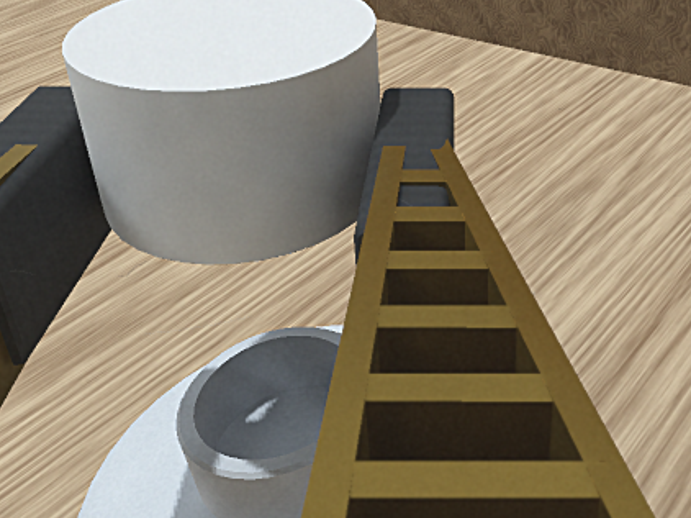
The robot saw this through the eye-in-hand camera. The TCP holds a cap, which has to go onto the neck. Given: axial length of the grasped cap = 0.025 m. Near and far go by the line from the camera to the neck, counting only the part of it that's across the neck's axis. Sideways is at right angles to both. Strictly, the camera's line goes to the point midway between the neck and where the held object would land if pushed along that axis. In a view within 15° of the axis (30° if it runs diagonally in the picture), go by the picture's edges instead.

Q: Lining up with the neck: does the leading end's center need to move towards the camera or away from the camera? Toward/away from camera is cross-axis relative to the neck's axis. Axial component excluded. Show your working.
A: Leading end at (249,182), neck at (276,392)
Gap along the axis ≈ 40.5 mm
Pushed straight on, it lands at (301,375)
Its miss has a component of 8.4 px away from the camera
Scale that way ≈ 3.96 px/mm
Offset = 8.4 / 3.96 = 2.1 mm
Answer: Towards

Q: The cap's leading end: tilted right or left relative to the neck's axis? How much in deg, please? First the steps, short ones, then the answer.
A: Leading end at (249,182)
20 mm back along its center line: (230,61)
If it were straight, that would be at (217,62)
The difference has a component of 13.4 px right
At about 7.39 px/mm, that's 13.4 / 7.39 = 1.8 mm
Its tail end leans asin(1.8 / 20) = 5° that way, so its leading end points left
Answer: 5° left

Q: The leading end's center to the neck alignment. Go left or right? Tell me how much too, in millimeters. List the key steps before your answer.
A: Leading end at (249,182), neck at (276,392)
Gap along the axis ≈ 40.5 mm
Pushed straight on, it lands at (301,375)
Its miss has a component of 28.0 px right
Scale that way ≈ 5.94 px/mm
Offset = 28.0 / 5.94 = 4.7 mm
Answer: 4.7 mm left
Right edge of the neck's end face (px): (368,361)
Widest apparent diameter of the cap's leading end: 282 px
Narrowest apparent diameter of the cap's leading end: 140 px
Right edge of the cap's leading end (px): (378,158)
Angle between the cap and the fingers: 90°
